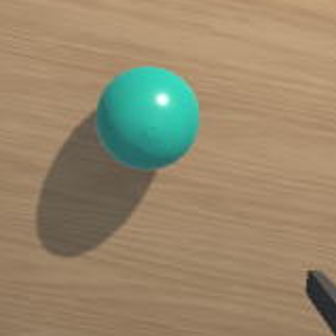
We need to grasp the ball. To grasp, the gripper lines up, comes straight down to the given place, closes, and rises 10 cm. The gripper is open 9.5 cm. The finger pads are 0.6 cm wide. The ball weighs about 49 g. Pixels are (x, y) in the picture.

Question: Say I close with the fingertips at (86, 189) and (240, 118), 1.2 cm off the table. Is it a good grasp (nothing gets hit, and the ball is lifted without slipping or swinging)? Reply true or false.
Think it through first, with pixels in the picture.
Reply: Way in: clear.
The fingers overlap it by 2.8 cm from their tips.
They only catch its edge, so the first finger pushes it aside.
Answer: false
